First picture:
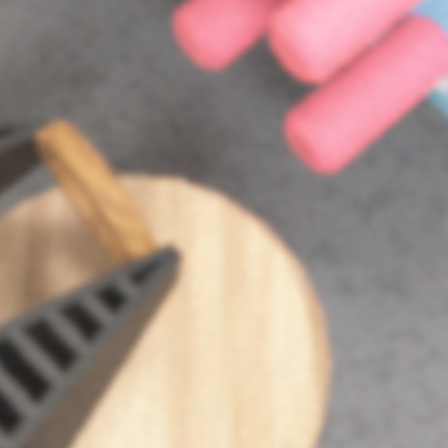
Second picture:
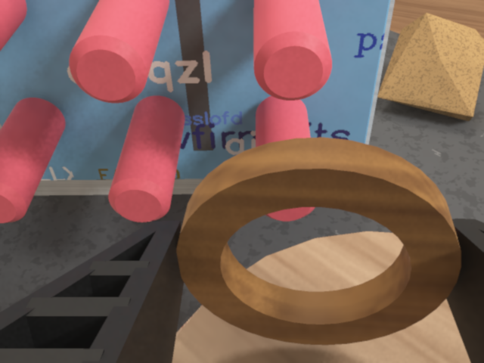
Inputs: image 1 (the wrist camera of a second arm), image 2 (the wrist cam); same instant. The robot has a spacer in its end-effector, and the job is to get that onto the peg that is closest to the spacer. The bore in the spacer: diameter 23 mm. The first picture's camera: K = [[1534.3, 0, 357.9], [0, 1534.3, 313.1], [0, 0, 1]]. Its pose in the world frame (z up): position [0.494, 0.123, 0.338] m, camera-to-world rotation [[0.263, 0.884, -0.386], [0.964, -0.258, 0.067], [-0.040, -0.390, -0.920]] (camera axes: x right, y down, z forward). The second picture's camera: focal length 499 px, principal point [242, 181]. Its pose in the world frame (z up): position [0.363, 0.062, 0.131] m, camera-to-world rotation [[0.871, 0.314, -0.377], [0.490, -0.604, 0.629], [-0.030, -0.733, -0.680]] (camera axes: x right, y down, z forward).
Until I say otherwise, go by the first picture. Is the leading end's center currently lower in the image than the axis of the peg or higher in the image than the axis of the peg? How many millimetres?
Higher, 1.2 mm
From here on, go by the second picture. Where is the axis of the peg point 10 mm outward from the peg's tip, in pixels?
[296, 101]
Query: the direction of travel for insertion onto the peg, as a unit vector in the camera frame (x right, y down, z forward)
[0.02, -0.68, 0.73]
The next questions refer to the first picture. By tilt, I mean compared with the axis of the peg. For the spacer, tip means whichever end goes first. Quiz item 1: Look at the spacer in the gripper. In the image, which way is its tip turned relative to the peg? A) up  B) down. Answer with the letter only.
B
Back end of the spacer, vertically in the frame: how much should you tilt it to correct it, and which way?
4.4°, down
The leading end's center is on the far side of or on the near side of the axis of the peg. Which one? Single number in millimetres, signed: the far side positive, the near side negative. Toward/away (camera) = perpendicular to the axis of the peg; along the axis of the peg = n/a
-2.0
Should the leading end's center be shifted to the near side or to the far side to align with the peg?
Far side
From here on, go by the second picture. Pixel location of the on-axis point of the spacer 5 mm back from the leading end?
[313, 270]
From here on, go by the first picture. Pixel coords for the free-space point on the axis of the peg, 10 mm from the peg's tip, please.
[252, 86]
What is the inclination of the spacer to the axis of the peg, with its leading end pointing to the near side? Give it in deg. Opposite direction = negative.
+1.9
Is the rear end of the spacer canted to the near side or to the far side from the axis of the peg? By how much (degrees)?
Far side, 1.9°
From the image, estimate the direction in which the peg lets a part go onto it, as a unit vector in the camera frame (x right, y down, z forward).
[0.72, -0.65, 0.24]
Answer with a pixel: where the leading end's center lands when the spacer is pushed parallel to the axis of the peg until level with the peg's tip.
[289, 49]
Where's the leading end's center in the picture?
[111, 194]
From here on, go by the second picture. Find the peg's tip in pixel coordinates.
[293, 72]
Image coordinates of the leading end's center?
[313, 239]
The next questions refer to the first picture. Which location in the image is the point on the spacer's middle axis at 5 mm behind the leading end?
[90, 209]
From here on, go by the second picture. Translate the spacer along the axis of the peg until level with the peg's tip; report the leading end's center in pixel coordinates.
[293, 62]
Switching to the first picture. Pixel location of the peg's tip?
[290, 55]
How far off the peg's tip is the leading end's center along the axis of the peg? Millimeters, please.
45.6 mm
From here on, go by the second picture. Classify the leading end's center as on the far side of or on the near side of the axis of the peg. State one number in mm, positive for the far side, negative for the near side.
-2.3
